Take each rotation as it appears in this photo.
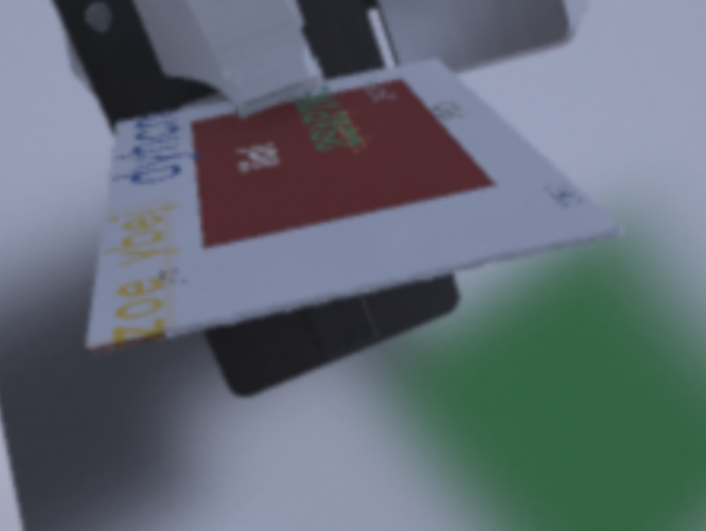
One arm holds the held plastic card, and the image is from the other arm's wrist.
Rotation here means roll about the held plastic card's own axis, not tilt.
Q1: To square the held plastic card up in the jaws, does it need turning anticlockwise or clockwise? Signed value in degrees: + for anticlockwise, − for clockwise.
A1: 9

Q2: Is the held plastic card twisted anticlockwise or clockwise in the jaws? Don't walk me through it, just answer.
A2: clockwise
